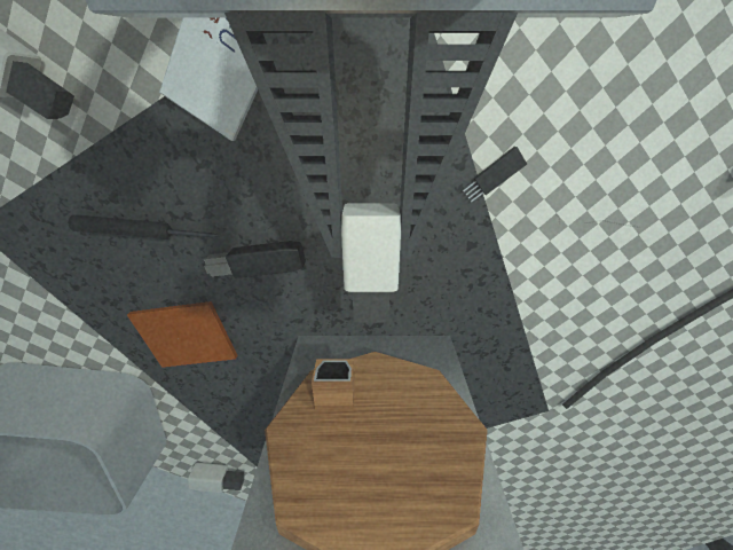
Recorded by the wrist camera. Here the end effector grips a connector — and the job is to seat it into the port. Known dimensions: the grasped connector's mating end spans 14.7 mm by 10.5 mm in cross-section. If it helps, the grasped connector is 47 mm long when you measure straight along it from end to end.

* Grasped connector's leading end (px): (371, 315)
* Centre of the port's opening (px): (333, 370)
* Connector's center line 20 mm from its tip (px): (371, 275)
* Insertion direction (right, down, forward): [0.00, 0.87, 0.49]
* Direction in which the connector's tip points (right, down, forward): [0.00, 0.87, 0.49]
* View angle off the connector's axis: 53 deg
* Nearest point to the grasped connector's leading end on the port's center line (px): (328, 314)
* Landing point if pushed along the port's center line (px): (371, 371)
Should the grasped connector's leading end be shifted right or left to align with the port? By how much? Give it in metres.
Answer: 0.0184 m left
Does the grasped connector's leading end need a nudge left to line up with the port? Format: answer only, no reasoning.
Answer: Yes
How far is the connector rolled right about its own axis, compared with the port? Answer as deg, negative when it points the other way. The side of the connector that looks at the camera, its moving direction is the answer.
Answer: 0
